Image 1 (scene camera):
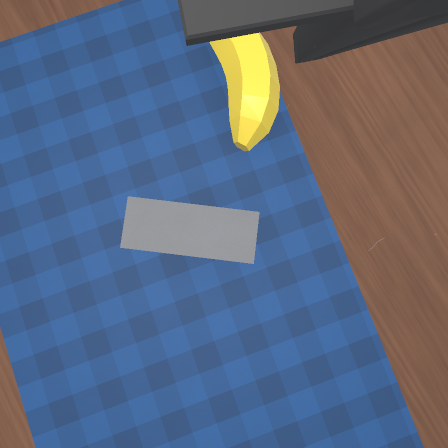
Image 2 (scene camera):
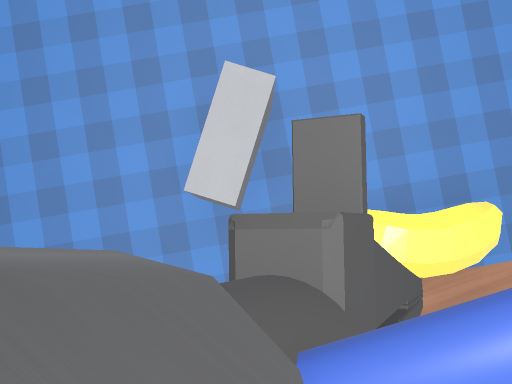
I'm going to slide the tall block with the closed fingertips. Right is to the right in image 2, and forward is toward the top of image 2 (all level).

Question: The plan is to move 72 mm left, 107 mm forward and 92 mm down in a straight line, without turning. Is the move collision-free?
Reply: No.
